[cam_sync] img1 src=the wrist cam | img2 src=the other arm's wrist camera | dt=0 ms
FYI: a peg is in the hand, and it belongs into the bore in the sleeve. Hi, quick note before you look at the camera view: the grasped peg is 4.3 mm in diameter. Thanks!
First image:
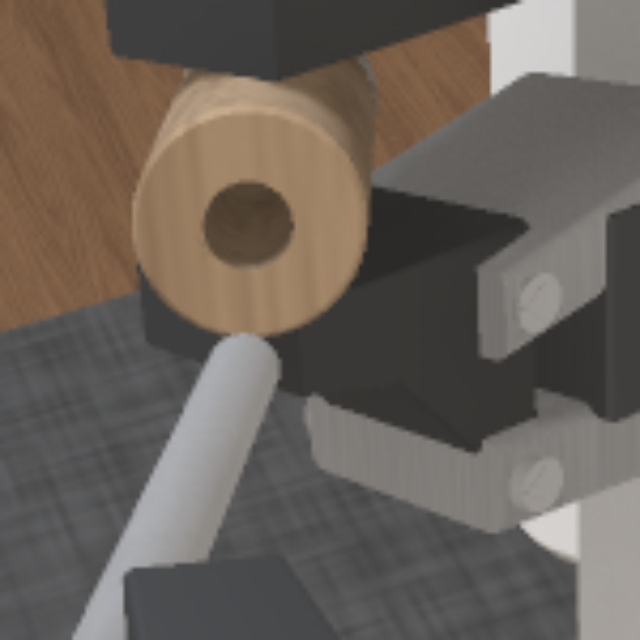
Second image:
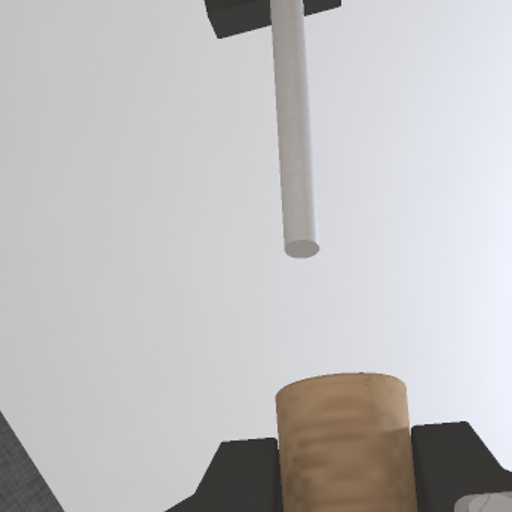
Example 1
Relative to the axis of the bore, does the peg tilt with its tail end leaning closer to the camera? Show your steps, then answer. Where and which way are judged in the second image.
Tip at (302, 249)
30 mm back along its center line: (288, 36)
If it were straight, that would be at (284, 21)
The difference has a component of 14.8 px farther from the camera
At about 6.04 px/mm, that's 14.8 / 6.04 = 2.5 mm
Its tail end leans asin(2.5 / 30) = 5° that way, so its tip points closer to the camera
Final answer: no

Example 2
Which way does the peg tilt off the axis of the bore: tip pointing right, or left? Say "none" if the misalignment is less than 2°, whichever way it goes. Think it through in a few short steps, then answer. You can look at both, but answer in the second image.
Tip at (302, 249)
30 mm back along its center line: (288, 36)
If it were straight, that would be at (284, 21)
The difference has a component of 2.7 px right
At about 7.79 px/mm, that's 2.7 / 7.79 = 0.3 mm
Its tail end leans asin(0.3 / 30) = 1° that way, so its tip points left
Final answer: none

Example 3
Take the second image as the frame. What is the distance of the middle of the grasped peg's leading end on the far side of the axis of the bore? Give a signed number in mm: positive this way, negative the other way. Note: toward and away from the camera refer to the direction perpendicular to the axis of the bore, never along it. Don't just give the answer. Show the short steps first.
The second image: tip at (302, 249), bore at (340, 390)
The first image: tip at (244, 368), bore at (248, 226)
Let g be the gap along the axis, d the offset away from the second image's camera, and s the offset to the right in the second image
s ≈ -3.3 mm
In the second image it looks 17.3 mm out along the axis: 0.97 g - 0.25 d = 17.3
In the first image it looks 1.8 mm across the axis (right is positive): -0.94 d - 0.34 s = 1.8
Solving: g = 17.6 mm, d = -0.7 mm
Final answer: -0.7
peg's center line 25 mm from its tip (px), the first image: (164, 548)
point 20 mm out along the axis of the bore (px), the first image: (222, 330)
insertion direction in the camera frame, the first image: [0.14, -0.51, 0.85]
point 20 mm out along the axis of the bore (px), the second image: (327, 231)
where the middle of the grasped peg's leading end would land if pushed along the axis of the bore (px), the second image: (313, 391)
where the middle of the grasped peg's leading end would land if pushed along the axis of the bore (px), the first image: (264, 273)

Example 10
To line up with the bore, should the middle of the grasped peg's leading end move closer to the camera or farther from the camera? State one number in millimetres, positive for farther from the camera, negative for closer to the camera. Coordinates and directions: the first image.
-2.9
